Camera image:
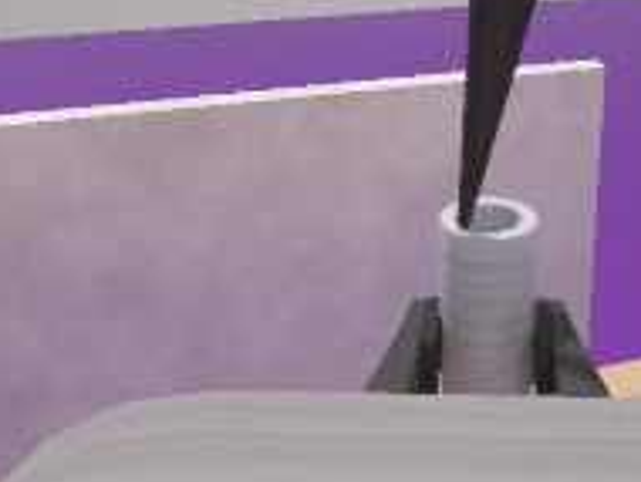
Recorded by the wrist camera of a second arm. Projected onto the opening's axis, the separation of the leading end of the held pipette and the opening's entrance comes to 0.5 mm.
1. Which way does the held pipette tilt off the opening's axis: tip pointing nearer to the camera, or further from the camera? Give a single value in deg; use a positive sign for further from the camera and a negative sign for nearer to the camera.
5
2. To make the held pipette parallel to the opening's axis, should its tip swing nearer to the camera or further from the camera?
Nearer
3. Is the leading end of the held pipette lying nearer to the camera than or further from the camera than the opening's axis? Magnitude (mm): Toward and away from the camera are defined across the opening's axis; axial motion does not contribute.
Nearer, 3.6 mm
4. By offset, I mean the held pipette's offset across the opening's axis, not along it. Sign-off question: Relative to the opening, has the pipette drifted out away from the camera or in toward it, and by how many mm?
In toward the camera, 3.6 mm
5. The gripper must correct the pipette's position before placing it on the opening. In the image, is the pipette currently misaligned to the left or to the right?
To the left
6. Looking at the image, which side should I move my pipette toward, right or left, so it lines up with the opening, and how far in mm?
Right, 3.3 mm
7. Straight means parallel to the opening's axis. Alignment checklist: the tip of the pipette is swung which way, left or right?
left
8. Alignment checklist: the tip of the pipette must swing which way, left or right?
right
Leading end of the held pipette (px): (463, 225)
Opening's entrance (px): (488, 217)
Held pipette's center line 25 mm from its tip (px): (494, 42)
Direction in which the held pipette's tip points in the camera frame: [-0.15, 0.90, 0.41]
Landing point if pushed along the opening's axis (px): (463, 229)
